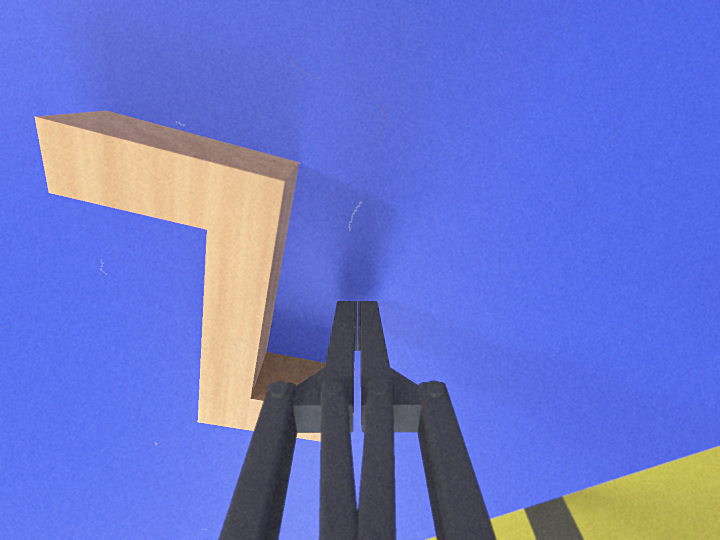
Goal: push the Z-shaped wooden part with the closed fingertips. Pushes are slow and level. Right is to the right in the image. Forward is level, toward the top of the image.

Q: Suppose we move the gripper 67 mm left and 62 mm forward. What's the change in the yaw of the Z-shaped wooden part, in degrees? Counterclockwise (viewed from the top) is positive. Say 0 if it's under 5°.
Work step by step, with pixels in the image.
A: The push goes from [357, 312] to [144, 153].
In the image, it goes mostly left.
The center of mass is at [243, 304]. Projected to the push's height, it's at [248, 295].
The push's line passes above the center of mass.
Pushing left, above the center of mass, turns it counterclockwise.
Answer: 34

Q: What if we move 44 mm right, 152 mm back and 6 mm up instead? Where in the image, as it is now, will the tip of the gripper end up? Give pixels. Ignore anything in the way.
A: [429, 519]

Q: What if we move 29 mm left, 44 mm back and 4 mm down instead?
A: [298, 382]

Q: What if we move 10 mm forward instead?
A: [357, 292]

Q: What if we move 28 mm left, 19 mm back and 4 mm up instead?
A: [291, 356]
